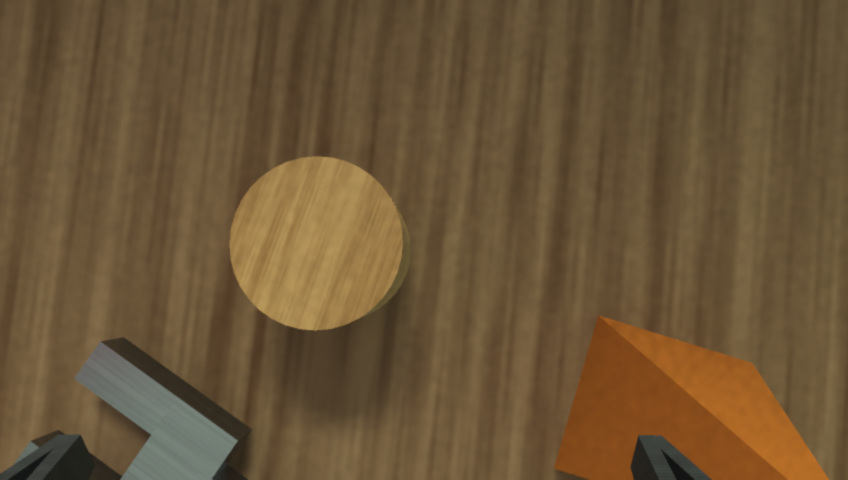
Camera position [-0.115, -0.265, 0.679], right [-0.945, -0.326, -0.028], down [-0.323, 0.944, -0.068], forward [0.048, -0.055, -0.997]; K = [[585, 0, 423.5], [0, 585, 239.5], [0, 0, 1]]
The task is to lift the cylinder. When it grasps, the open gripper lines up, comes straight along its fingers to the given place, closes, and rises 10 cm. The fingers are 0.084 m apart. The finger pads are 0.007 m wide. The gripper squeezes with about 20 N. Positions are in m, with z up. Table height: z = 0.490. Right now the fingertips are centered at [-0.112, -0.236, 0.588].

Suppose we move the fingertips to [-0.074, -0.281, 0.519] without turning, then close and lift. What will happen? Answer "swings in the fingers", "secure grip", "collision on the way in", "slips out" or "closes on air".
secure grip

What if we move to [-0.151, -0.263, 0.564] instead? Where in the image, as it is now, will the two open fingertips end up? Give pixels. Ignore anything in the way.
[398, 350] and [837, 349]
